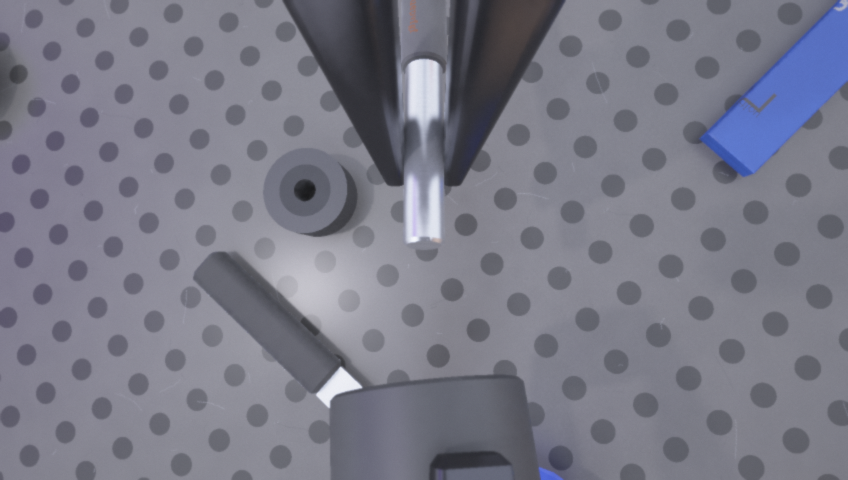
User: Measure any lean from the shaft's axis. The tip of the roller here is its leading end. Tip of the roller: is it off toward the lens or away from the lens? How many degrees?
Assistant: Away from the lens, 7°

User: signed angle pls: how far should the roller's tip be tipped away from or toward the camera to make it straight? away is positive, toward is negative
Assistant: -7°

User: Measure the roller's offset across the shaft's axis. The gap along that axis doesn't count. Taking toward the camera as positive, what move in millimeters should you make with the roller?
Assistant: -2.3 mm

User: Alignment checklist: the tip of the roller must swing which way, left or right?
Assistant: right

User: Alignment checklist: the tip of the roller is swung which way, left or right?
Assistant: left

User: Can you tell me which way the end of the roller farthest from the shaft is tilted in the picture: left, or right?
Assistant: Right
